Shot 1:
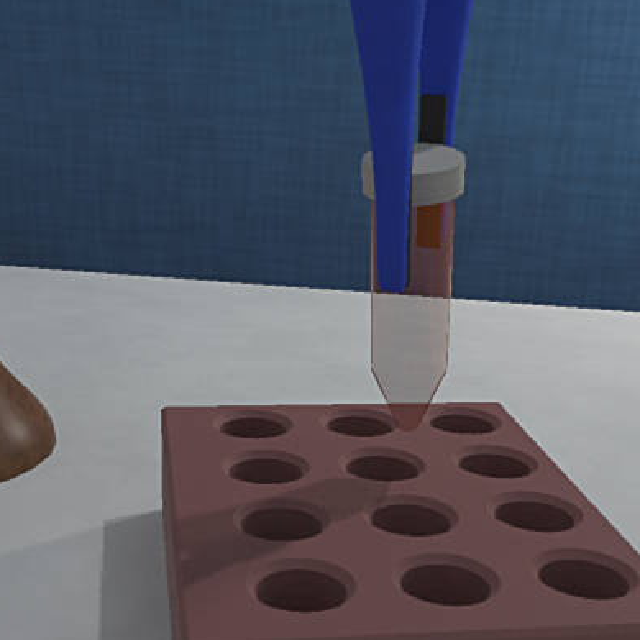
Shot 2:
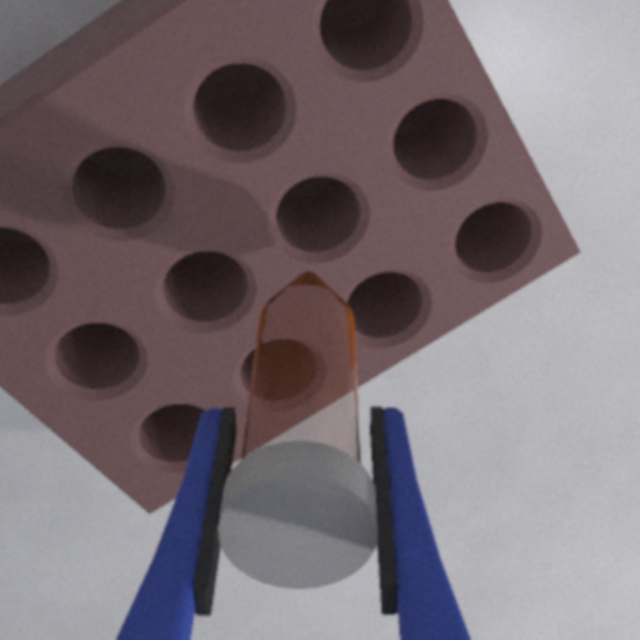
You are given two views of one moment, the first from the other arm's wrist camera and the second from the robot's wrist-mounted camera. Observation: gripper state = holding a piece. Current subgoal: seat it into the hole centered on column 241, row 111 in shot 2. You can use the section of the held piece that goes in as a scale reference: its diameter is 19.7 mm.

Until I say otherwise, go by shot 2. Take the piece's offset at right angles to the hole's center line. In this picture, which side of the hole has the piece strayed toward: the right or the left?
It has strayed toward the right.

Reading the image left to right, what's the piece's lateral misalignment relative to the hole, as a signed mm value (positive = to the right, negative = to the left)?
+4.2 mm

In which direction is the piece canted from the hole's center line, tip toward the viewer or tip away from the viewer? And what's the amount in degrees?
2° away

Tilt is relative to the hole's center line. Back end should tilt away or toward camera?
away

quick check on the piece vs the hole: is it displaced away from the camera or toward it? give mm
away from the camera, 37.4 mm

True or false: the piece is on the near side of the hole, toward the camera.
False

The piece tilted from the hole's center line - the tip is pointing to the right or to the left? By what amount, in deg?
10° right

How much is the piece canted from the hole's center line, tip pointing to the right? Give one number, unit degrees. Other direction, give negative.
10
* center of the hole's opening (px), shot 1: (265, 466)
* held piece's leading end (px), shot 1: (407, 426)
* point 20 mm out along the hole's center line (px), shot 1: (267, 397)
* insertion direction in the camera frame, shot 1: [-0.04, 0.92, 0.39]
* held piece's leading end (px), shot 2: (308, 280)
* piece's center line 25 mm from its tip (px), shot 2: (305, 346)
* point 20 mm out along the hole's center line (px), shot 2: (249, 146)
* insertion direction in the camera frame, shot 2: [-0.18, -0.48, 0.86]
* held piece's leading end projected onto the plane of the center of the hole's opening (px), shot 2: (299, 249)
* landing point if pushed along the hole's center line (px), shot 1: (403, 475)

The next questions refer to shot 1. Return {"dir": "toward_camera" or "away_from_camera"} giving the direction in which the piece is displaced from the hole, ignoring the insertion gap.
{"dir": "toward_camera"}

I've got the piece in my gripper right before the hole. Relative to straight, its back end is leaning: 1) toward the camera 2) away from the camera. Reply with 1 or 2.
1

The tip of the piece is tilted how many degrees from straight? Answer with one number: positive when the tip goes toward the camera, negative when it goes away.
-10°

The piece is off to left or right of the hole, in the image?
Right
